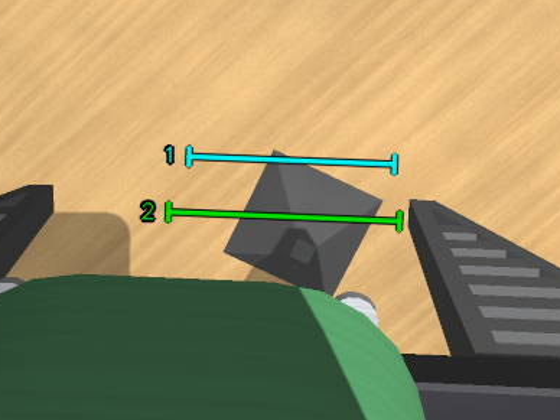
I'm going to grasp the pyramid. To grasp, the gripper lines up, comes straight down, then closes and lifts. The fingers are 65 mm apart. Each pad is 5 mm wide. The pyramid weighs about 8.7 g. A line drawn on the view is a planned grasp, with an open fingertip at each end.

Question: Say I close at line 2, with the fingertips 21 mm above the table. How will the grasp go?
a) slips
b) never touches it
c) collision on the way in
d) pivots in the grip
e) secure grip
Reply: b
